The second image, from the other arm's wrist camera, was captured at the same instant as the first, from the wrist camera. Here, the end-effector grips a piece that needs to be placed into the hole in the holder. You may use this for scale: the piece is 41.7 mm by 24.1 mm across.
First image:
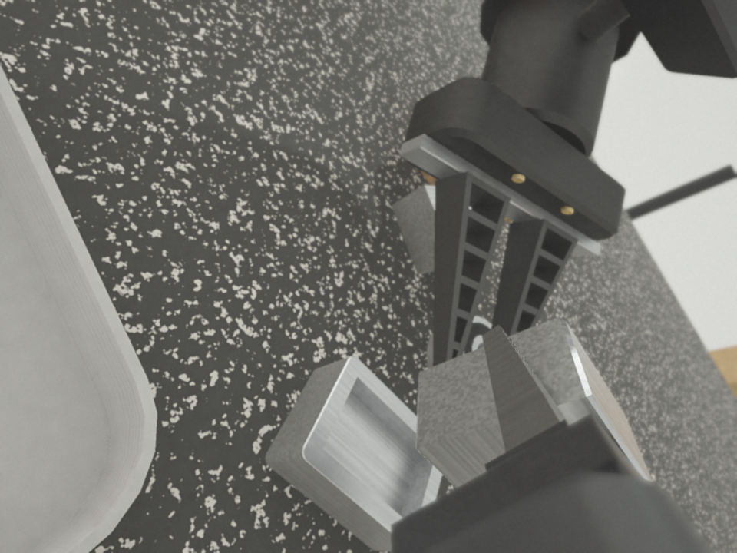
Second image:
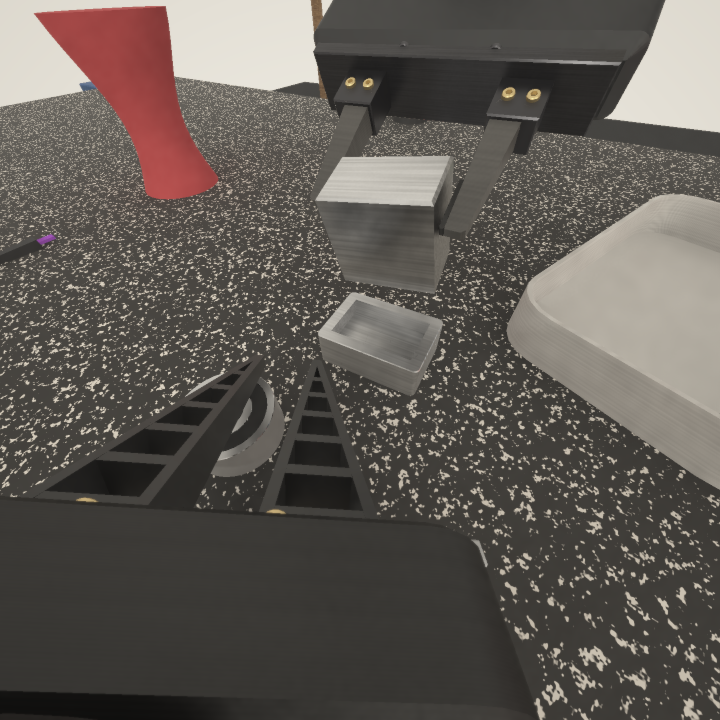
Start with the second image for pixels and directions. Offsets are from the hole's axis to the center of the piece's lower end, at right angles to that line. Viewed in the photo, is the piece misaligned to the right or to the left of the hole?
Right
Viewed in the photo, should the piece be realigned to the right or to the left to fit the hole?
Left
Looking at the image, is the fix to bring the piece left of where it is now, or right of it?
The fix is to bring it left.
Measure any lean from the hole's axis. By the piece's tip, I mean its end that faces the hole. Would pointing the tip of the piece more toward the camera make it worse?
No
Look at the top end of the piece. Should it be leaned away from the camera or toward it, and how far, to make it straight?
Away from the camera, 11 degrees
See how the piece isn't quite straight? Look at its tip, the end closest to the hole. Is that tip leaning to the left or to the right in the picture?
Right
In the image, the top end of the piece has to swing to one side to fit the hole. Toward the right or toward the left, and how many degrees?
Toward the right, 10°
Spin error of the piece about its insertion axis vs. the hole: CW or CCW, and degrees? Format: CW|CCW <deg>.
CCW 5
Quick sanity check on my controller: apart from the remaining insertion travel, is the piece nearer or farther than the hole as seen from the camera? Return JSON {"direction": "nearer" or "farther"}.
{"direction": "farther"}
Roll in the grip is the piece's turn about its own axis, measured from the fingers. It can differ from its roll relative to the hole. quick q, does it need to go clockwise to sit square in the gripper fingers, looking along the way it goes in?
yes
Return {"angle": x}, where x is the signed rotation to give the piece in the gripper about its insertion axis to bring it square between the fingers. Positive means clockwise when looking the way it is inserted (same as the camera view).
{"angle": 5}
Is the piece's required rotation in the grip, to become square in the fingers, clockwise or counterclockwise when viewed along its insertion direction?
Clockwise
